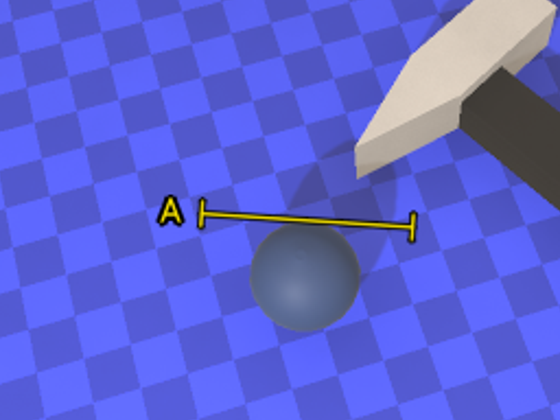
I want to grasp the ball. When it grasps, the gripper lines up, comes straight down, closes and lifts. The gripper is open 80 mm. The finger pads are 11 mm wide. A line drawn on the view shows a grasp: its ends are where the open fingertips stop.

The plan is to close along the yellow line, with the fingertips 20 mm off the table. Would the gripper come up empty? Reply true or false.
true
